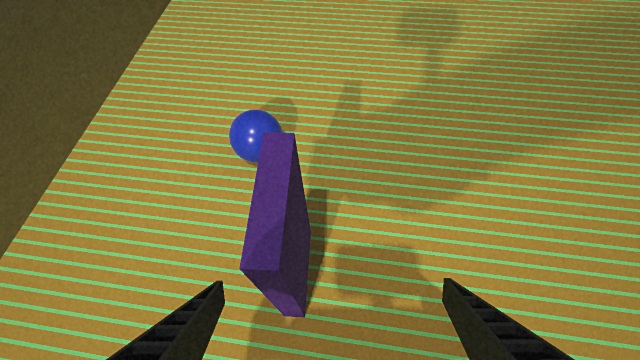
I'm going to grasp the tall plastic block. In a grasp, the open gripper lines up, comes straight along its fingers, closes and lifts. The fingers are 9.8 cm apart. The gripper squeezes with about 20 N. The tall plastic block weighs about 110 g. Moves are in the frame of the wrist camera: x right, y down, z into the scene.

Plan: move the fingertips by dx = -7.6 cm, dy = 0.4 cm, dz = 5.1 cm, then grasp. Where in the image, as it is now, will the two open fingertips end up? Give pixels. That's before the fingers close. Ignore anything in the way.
(124, 268) and (284, 266)

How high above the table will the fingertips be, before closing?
5.4 cm

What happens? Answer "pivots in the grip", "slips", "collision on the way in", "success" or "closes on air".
collision on the way in

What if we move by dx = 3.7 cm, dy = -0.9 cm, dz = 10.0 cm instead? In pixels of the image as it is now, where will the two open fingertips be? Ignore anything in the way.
(311, 234) and (441, 232)

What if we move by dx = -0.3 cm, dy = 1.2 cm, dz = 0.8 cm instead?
(222, 311) and (428, 309)
